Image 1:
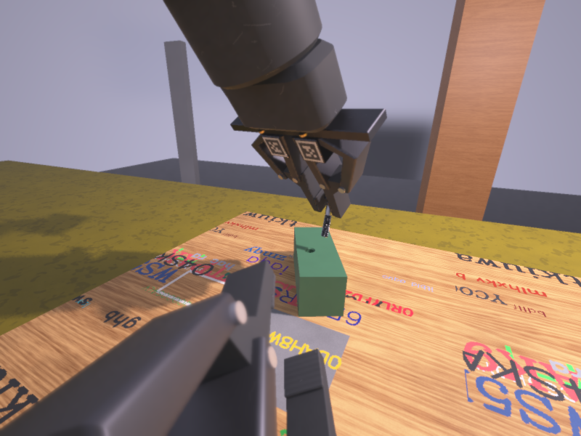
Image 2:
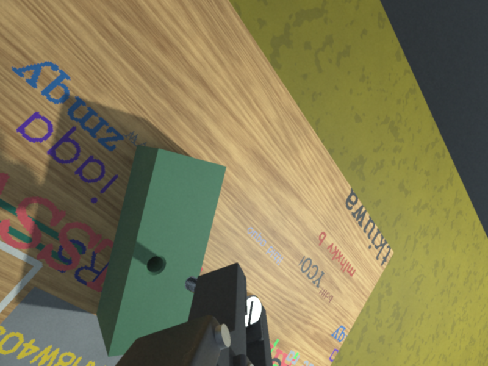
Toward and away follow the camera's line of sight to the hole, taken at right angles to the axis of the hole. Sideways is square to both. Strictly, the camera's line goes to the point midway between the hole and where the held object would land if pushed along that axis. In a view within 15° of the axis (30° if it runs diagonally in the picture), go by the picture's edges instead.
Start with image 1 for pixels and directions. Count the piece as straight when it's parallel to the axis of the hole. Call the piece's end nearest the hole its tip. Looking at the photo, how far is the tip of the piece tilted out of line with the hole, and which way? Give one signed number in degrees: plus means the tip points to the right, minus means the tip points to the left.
-7°
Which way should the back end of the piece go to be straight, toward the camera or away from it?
Toward the camera, by 10°.
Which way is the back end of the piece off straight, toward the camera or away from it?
Away from the camera, by 10°.
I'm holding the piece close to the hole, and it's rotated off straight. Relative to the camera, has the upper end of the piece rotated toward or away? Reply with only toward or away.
away
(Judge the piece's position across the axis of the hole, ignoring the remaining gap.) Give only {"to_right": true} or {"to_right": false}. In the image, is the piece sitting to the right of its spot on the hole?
{"to_right": true}
